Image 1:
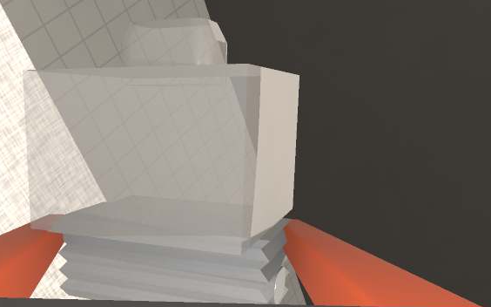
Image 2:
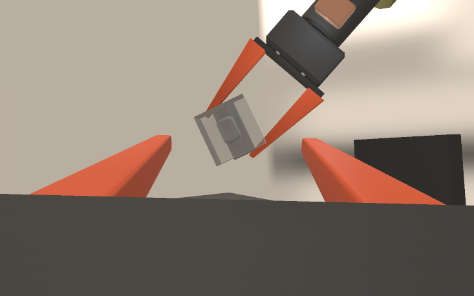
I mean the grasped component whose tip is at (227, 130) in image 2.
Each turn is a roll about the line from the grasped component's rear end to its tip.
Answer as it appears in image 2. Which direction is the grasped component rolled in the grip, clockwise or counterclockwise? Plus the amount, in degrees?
Clockwise, 23 degrees

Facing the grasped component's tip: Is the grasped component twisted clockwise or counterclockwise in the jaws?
Clockwise

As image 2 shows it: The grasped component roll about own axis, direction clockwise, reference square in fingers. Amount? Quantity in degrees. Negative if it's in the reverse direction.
23
